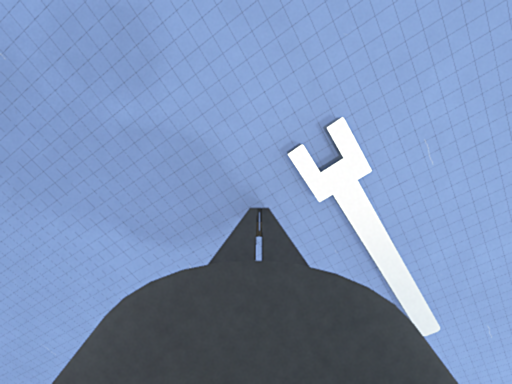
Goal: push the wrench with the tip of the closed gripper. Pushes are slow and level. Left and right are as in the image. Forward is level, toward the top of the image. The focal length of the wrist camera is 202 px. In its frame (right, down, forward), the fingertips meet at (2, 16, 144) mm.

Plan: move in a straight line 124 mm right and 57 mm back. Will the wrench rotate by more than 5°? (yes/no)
yes

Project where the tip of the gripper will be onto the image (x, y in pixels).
(414, 280)

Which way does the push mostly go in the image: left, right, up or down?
right

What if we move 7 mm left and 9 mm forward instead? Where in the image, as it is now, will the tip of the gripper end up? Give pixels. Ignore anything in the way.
(249, 201)

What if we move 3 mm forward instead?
(259, 209)
